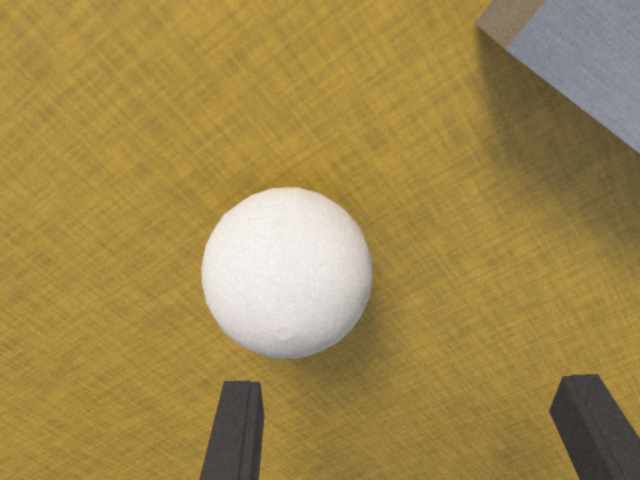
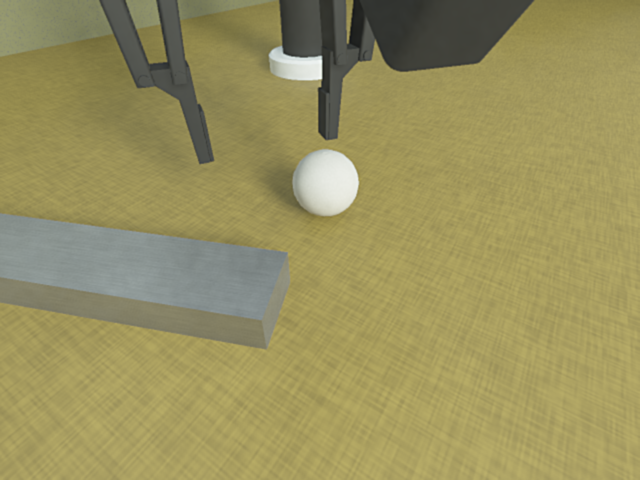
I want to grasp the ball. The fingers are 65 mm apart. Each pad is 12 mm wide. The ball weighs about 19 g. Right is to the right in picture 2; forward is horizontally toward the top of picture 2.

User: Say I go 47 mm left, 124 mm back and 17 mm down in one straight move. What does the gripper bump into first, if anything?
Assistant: The ball
